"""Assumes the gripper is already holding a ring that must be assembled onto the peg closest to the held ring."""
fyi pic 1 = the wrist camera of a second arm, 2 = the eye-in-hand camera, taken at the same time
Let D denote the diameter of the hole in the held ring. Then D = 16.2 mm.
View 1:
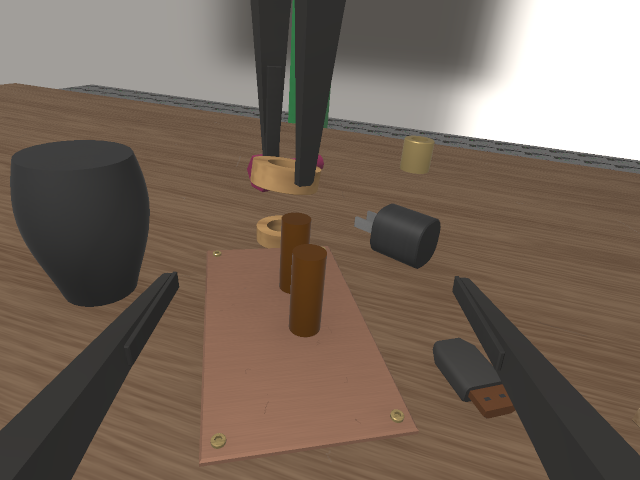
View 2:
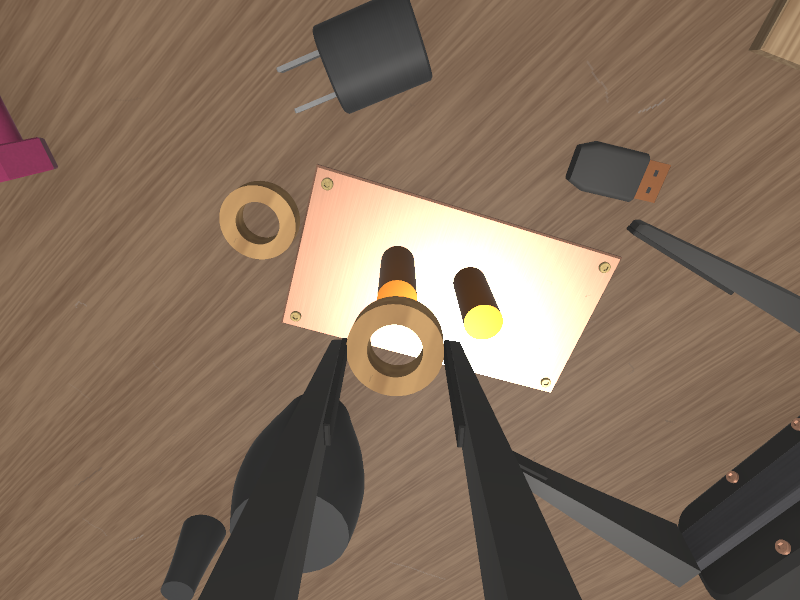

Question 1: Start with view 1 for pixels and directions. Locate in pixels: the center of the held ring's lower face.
(284, 185)

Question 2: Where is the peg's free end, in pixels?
(296, 218)

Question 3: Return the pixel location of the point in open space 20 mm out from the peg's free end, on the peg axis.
(298, 175)

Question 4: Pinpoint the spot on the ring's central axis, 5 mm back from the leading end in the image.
(286, 173)

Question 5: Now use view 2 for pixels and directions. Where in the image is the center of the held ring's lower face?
(397, 340)

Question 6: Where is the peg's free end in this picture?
(397, 298)

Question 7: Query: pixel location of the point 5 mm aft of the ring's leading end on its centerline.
(395, 346)

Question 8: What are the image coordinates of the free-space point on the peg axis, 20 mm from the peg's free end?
(396, 327)

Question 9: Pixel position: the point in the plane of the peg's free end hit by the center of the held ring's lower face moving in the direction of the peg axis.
(397, 316)

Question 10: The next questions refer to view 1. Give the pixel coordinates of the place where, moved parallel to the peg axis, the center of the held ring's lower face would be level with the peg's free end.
(282, 220)

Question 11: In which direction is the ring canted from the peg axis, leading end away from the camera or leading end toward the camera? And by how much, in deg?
Toward, 7°

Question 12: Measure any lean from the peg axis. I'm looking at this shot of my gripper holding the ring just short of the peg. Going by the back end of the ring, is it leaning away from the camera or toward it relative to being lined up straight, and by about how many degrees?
Away from the camera, 7°

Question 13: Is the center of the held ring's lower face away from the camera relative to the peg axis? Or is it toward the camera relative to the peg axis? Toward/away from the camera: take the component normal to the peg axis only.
Toward

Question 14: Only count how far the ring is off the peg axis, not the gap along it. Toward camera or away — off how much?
3 mm toward the camera.

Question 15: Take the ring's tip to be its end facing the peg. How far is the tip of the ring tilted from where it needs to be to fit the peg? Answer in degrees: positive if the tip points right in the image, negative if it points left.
-6°

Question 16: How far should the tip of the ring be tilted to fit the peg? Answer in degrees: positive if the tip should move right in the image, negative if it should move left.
+6°

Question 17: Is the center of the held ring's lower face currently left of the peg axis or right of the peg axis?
Left

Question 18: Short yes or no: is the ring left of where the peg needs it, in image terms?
Yes

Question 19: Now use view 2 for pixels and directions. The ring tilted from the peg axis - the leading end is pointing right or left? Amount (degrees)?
Right, 4°

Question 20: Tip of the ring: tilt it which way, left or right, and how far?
4° to the left

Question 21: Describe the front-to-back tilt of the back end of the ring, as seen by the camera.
Leaning toward the camera

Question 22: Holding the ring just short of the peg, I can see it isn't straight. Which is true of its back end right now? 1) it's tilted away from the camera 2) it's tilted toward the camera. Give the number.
2
